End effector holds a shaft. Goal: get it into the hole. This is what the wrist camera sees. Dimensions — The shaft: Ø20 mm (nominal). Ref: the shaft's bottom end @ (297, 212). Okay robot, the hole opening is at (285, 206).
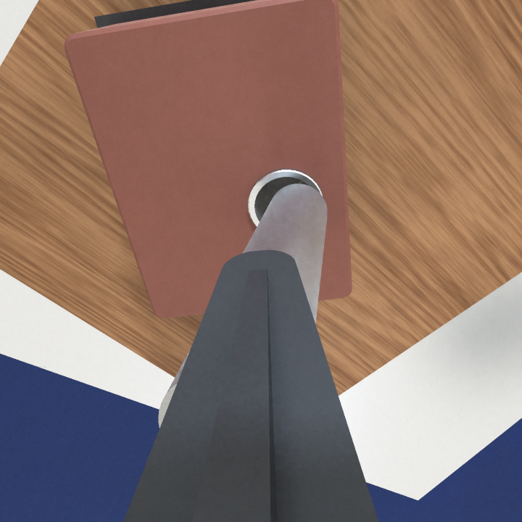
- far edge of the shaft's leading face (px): (300, 240)
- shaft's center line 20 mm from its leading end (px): (291, 232)
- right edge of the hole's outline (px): (316, 202)
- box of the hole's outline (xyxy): [254, 176, 316, 234]
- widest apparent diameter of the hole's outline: 62 px
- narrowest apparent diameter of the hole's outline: 57 px
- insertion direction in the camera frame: [0.01, -0.52, 0.86]
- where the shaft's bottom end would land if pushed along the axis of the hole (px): (296, 205)
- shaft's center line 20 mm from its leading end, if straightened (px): (302, 240)
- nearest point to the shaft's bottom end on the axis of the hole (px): (286, 213)
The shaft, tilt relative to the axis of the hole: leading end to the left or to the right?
right
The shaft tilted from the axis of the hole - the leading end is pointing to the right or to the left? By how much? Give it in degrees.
8° right
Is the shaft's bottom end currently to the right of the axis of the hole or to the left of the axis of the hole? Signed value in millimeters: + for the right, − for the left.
3.9
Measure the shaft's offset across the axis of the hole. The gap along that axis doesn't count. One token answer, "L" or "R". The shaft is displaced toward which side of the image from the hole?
R
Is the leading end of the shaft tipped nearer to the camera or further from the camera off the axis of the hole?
further
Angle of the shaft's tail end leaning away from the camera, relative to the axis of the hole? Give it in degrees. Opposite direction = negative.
-9
